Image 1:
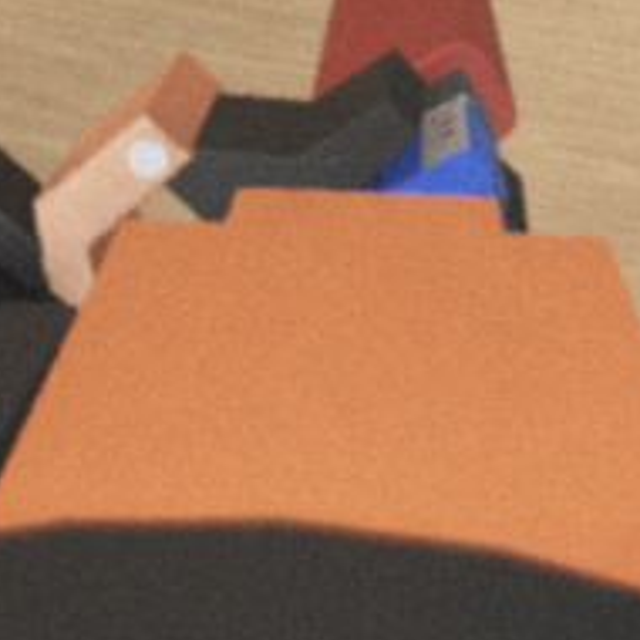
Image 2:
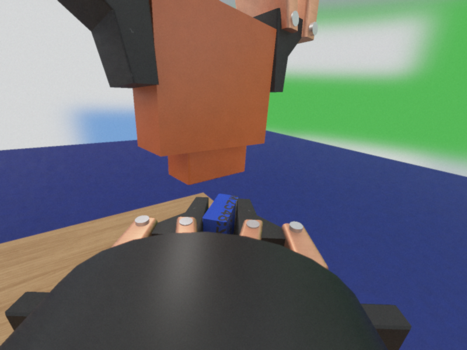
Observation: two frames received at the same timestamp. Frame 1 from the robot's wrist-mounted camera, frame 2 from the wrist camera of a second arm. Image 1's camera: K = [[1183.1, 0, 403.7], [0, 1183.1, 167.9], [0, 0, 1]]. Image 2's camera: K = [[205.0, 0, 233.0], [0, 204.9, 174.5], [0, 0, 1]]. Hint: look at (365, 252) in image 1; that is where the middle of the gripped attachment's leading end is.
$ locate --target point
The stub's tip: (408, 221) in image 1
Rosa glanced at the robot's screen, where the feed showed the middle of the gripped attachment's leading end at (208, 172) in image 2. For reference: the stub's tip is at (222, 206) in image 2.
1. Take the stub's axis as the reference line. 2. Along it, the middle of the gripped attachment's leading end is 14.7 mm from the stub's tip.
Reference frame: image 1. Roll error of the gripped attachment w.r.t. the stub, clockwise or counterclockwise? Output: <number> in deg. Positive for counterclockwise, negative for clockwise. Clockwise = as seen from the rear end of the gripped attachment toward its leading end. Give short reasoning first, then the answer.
Across its leading end, its midline runs from (236, 247) to (493, 256)
Matched to the stub, that would run from (258, 310) to (477, 190)
So it's rolled about 34° clockwise
Answer: -34
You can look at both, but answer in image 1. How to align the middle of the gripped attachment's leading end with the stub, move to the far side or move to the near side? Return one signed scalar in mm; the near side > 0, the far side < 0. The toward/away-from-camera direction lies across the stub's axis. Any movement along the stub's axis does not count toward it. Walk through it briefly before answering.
Image 1: leading end at (365, 252), stub at (408, 221)
Image 2: leading end at (208, 172), stub at (222, 206)
Let g be the gap along the axis, d the offset away from image 1's camera, and s the offset to the right in image 1
s ≈ -4.6 mm
In image 1 it looks 3.2 mm out along the axis: 0.44 g + 0.9 d + 0.03 s = 3.2
In image 2 it looks 12.7 mm out along the axis: 0.88 g - 0.36 d + 0.32 s = 12.7
Solving: g = 14.7 mm, d = -3.5 mm
Answer: -3.5
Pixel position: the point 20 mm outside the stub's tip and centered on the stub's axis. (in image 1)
(407, 308)
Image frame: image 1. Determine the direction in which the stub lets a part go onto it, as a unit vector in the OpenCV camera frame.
[0.01, -0.40, 0.92]
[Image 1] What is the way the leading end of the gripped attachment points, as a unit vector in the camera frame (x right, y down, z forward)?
[-0.02, -0.39, 0.92]
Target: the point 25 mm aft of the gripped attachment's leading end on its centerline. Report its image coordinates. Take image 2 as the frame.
(210, 105)
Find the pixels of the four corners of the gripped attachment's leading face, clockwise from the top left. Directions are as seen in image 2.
(167, 174), (223, 163), (245, 171), (188, 185)
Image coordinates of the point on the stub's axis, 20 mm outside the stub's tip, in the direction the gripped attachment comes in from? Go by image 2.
(224, 160)
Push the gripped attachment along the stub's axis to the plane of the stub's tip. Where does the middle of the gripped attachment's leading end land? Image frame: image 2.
(208, 206)
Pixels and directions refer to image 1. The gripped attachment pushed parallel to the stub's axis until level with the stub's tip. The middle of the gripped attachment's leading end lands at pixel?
(369, 193)
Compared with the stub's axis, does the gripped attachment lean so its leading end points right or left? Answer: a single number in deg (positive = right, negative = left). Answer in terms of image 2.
0
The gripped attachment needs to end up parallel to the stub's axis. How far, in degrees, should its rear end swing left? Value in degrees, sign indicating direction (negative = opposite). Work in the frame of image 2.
0
